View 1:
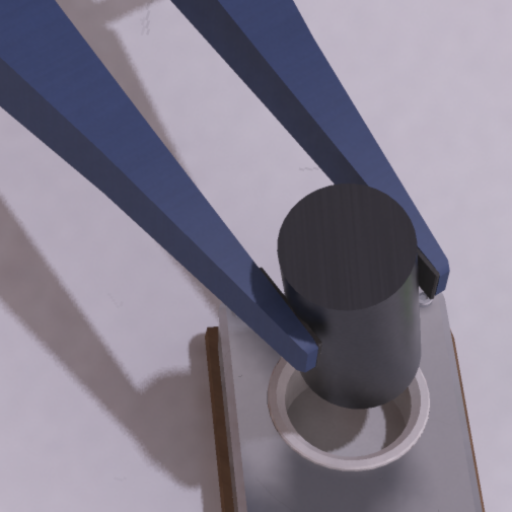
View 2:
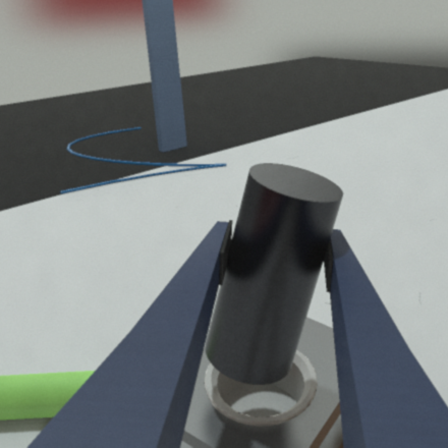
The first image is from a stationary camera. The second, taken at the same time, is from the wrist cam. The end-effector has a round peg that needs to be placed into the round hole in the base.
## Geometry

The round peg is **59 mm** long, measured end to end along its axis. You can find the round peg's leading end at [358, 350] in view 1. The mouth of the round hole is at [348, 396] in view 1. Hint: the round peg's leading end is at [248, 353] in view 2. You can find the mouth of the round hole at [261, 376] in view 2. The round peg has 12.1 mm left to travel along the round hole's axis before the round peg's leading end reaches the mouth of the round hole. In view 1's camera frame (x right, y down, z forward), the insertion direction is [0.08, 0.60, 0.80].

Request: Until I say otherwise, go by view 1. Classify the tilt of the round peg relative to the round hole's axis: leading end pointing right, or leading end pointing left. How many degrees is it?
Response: Right, 4°
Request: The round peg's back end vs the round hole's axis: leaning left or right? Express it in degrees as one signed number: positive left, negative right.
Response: 4
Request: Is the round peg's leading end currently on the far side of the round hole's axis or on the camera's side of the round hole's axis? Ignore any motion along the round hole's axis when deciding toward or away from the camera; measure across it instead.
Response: Far side
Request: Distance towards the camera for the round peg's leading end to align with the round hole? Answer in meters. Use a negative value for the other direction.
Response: 0.0054
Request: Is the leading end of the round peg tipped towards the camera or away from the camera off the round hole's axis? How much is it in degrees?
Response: Away, 11°
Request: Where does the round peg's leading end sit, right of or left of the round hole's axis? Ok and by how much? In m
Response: Right, 0.0011 m
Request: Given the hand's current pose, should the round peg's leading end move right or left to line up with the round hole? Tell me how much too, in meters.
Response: Left, 0.0011 m
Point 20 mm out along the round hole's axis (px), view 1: [352, 351]
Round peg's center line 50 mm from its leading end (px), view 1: [348, 264]
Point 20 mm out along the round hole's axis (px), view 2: [264, 326]
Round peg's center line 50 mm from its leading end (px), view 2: [288, 210]
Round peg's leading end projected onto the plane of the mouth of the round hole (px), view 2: [247, 383]
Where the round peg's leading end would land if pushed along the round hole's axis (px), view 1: [355, 377]
